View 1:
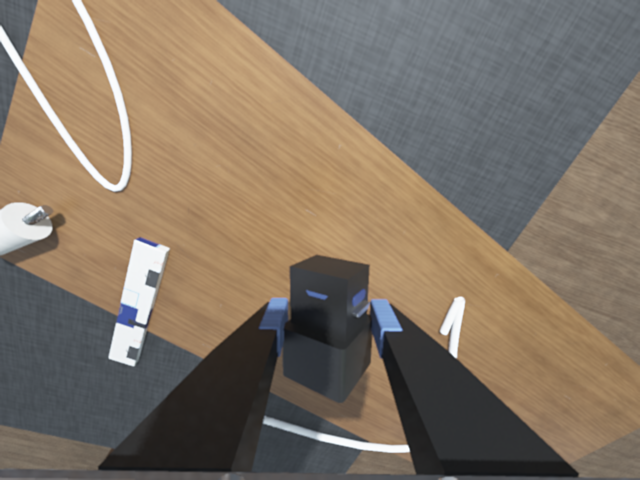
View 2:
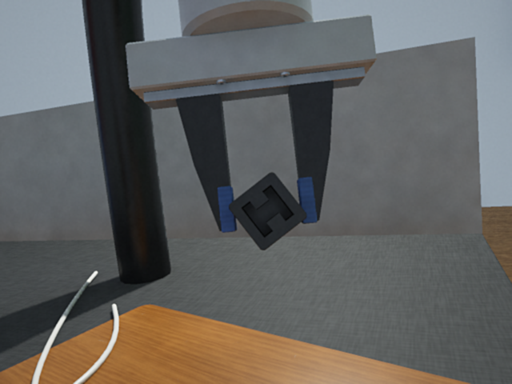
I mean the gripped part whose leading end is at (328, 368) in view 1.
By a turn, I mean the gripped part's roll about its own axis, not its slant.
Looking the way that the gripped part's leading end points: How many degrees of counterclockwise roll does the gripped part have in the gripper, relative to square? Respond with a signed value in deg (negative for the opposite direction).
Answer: -32

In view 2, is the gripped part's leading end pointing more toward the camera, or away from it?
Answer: toward

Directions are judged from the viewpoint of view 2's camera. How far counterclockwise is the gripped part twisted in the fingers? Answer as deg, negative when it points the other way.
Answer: 32

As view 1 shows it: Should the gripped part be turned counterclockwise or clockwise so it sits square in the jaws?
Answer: counterclockwise
